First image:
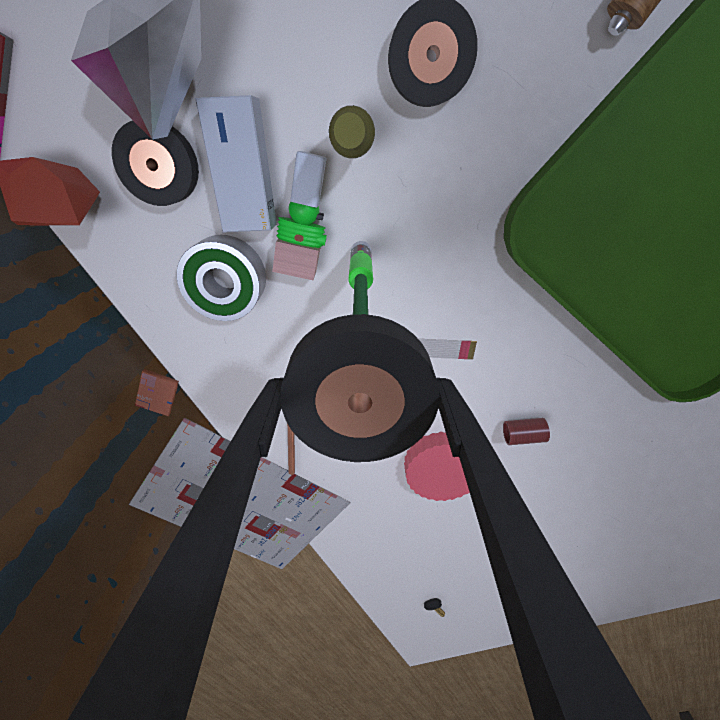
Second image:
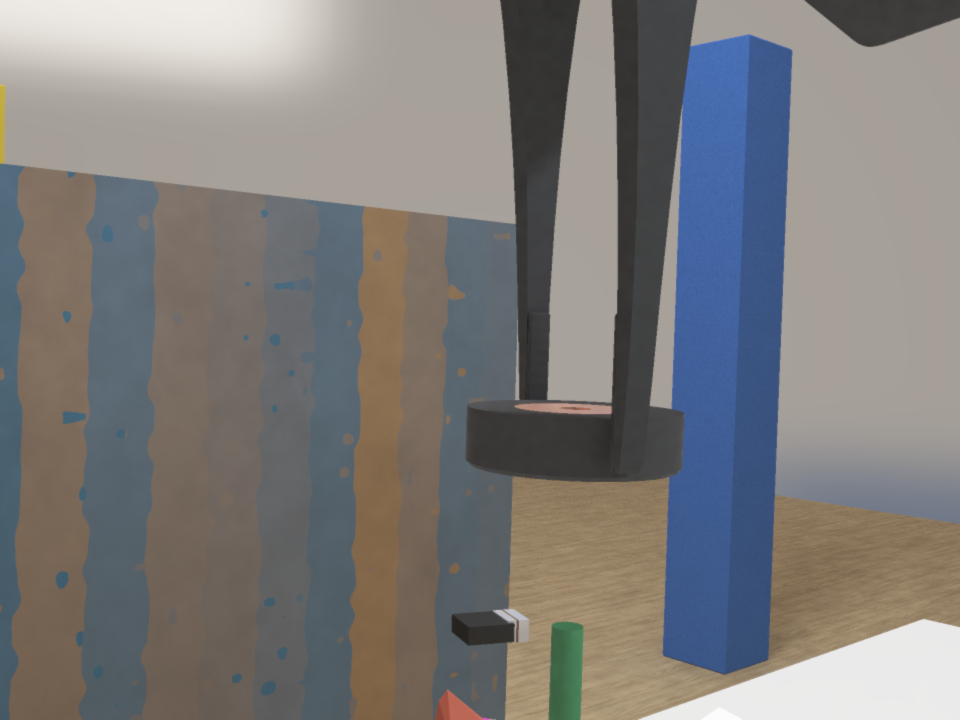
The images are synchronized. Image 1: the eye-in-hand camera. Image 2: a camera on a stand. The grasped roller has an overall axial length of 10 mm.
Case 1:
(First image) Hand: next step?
It's lined up and straight, so slide it straight on.
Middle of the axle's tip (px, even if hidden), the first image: x=360, y=333
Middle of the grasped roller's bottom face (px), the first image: x=359, y=380
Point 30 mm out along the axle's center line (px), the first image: x=360, y=381
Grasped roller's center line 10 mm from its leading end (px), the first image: x=359, y=402
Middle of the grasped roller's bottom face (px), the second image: x=572, y=466
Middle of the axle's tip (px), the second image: x=567, y=626
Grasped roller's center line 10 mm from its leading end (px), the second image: x=574, y=411
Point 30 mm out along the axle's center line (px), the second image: x=573, y=461
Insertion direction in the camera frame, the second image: [-0.03, 1.00, 0.03]
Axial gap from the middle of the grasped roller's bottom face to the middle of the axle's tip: 29.1 mm
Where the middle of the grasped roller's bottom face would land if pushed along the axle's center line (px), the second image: x=567, y=626
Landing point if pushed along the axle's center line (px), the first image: x=360, y=333
